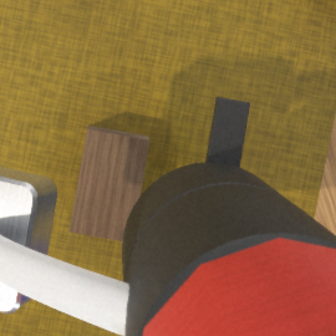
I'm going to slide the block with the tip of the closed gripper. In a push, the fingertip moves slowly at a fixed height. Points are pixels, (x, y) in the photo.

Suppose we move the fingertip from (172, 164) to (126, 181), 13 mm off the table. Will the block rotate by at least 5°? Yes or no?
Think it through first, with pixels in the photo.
In the photo, it goes mostly left.
The center of mass is at (109, 182).
The push's line passes through the center of mass.
Pushing left, through the center of mass, slides it with almost no turn.
Answer: No
